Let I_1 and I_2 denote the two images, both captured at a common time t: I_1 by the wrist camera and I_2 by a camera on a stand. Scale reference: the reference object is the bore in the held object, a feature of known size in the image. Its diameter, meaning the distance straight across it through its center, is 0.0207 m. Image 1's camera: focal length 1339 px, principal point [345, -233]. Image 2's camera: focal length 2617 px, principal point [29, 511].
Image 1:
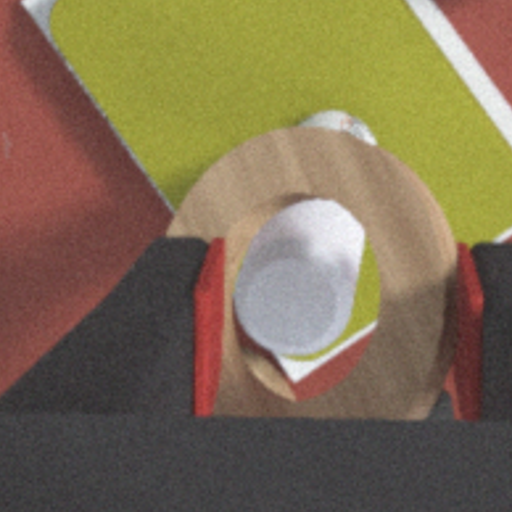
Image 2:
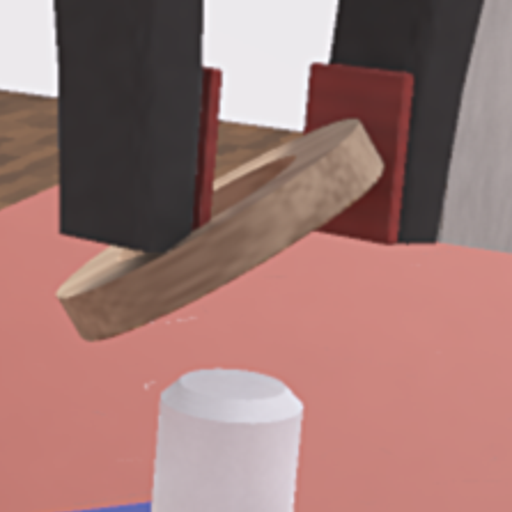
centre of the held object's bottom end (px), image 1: [314, 298]
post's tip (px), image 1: [291, 303]
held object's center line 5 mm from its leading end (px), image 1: [292, 294]
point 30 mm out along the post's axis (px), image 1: [253, 438]
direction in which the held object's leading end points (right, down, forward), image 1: [0.43, 0.40, 0.81]
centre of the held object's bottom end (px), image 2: [231, 253]
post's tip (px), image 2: [233, 384]
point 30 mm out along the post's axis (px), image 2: [259, 86]
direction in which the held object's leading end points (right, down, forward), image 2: [0.51, 0.84, 0.18]
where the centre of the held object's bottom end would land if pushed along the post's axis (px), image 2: [222, 364]
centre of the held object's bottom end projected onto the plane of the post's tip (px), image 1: [324, 255]
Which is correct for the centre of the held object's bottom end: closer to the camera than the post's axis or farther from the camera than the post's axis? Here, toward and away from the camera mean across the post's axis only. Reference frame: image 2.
farther
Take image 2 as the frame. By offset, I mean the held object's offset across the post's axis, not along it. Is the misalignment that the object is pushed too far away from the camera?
Yes
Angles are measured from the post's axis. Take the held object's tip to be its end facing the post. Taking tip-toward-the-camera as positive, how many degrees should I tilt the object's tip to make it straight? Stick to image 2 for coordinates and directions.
-4.0 degrees
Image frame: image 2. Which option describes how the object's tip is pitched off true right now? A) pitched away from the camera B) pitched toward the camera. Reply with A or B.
B
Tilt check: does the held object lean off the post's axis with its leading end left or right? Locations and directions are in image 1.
right
